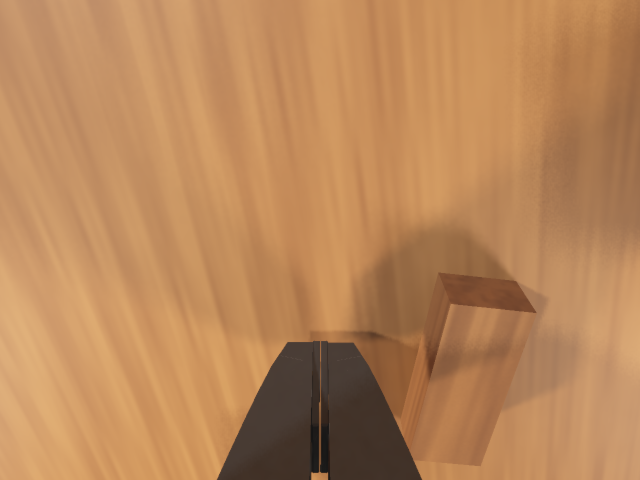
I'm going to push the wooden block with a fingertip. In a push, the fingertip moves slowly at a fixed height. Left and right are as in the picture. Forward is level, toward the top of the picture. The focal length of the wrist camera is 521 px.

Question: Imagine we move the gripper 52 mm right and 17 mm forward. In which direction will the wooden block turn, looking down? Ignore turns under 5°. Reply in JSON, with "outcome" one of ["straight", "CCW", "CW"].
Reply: {"outcome": "CW"}

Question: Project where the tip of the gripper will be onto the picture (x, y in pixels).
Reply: [534, 308]

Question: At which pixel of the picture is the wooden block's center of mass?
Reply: [460, 373]

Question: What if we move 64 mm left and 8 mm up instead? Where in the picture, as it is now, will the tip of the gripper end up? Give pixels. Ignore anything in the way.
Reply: [58, 384]

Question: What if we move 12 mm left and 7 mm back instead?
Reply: [274, 383]

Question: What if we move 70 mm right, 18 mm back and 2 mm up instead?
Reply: [578, 423]
